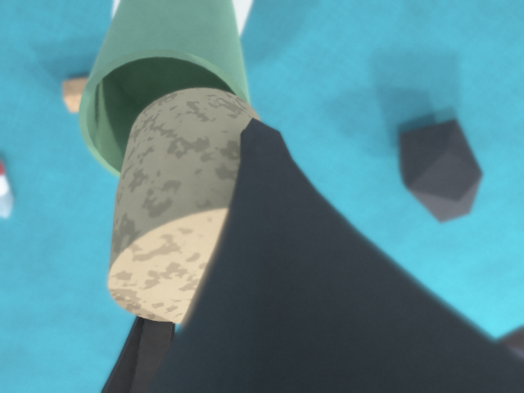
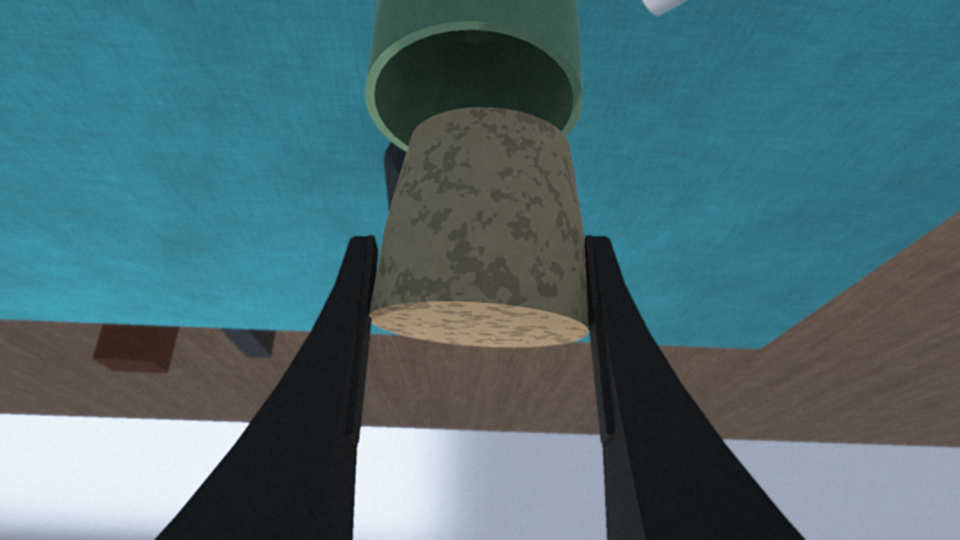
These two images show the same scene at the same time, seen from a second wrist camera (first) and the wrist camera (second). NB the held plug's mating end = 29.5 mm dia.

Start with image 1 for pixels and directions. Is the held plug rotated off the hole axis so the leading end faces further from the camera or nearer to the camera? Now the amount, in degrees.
Nearer, 6 degrees
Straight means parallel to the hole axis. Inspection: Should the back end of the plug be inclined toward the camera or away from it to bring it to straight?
The back end should be inclined 6° toward the camera.
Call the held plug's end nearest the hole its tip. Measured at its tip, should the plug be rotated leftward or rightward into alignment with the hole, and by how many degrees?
Rightward, 8°
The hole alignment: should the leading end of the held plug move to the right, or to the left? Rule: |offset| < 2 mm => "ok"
Left
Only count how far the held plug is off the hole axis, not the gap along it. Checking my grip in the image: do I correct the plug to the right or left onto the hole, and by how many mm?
Left, 5.6 mm
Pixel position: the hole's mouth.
[169, 130]
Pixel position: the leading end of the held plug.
[198, 143]
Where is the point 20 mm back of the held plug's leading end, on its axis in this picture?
[214, 229]
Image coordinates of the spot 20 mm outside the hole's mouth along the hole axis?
[162, 203]
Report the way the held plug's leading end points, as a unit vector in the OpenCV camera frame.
[-0.22, -0.76, 0.62]
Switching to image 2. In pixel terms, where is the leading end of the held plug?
[490, 150]
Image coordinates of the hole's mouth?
[473, 106]
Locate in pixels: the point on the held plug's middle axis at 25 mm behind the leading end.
[479, 305]
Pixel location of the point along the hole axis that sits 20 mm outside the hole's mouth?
[469, 220]
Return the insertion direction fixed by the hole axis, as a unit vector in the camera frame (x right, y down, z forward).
[0.02, -0.90, 0.43]
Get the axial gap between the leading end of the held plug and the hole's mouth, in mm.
4.3 mm
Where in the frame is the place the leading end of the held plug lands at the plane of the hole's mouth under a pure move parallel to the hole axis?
[490, 128]
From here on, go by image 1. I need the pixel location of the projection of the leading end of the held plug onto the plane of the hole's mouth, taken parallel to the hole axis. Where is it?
[198, 130]
